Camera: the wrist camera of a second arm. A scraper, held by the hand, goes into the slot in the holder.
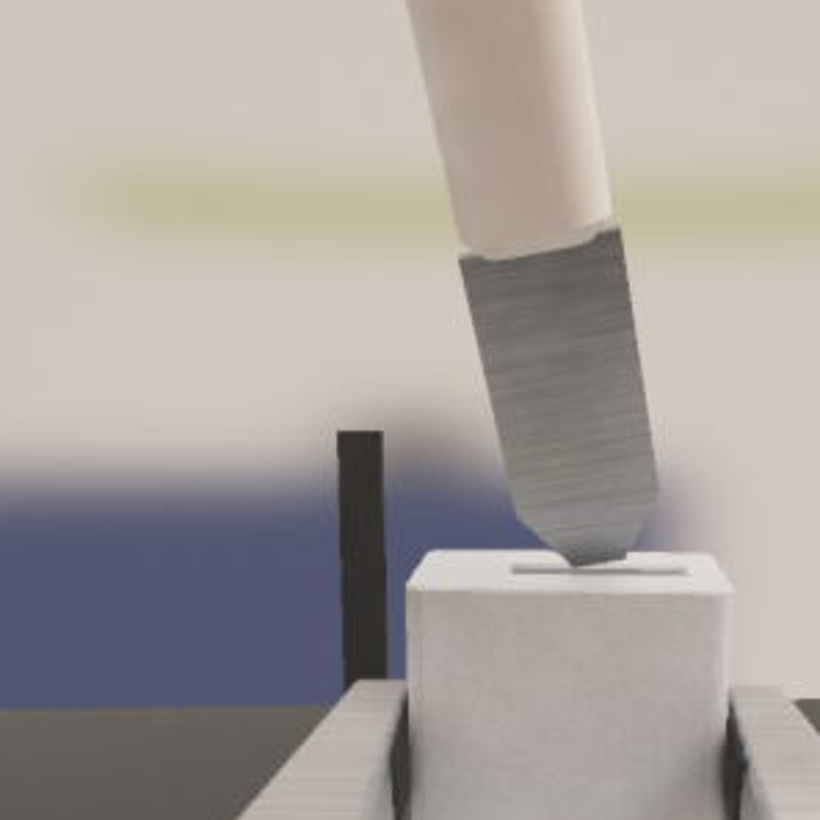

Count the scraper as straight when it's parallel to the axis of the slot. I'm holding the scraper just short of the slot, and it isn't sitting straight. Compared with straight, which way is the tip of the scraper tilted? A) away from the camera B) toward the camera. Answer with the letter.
A
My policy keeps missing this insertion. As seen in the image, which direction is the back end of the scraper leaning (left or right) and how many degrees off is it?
Left, 10 degrees
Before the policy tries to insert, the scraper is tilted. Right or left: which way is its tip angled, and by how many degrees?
Right, 10 degrees
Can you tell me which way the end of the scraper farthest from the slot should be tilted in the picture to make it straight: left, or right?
Right
